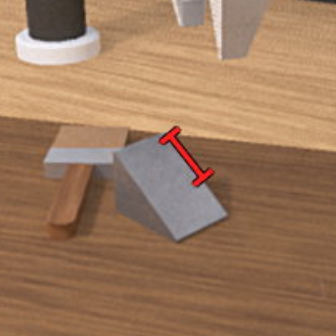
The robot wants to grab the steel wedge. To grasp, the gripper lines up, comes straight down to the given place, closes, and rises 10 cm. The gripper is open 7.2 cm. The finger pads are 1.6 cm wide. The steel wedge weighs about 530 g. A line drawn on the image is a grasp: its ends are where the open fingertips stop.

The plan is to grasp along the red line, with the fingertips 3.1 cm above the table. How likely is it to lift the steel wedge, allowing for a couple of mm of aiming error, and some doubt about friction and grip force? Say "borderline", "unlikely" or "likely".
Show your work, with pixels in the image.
Open fingertips: (169, 135) and (203, 177)
Way in: clear.
The fingers overlap it by 1.1 cm from their tips.
They meet a corner or a slope.
That's too steep for friction to hold.
Answer: unlikely
